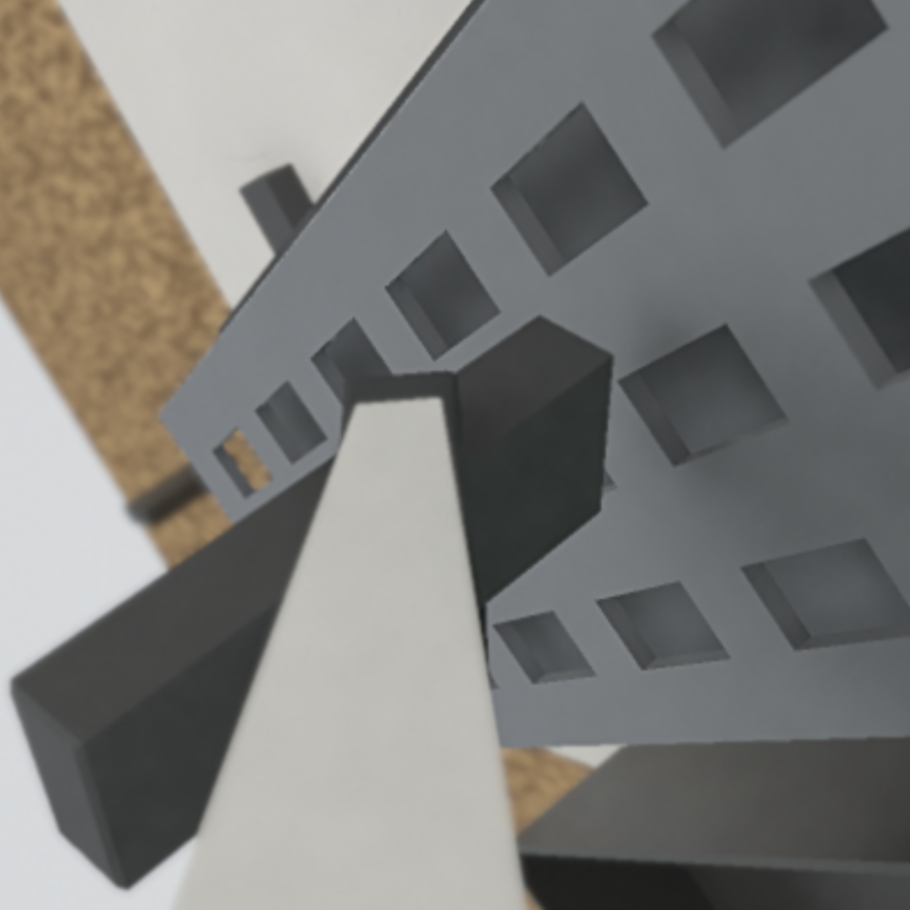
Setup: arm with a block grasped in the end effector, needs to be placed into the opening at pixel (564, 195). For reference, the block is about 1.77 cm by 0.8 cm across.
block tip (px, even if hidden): (575, 413)
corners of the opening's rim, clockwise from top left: (489, 188), (582, 100), (649, 204), (548, 277)
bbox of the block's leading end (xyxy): [541, 319, 612, 501]
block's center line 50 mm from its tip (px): (120, 753)
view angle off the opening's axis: 57.8°
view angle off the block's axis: 52.8°
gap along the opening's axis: 8.4 mm
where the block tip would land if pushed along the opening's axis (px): (643, 364)

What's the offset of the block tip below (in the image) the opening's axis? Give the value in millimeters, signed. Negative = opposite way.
15.8

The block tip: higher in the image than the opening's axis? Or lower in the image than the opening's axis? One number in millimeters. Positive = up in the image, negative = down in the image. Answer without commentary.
-15.8

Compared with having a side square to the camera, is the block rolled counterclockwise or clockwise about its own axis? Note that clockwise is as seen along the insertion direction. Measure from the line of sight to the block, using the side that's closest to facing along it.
counterclockwise

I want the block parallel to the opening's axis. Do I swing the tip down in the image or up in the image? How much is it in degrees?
0.0°

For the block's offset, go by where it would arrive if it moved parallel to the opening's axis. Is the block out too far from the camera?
Yes

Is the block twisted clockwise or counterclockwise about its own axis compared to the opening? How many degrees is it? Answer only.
counterclockwise, 40.5°

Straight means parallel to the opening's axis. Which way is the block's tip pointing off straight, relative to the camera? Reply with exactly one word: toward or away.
away
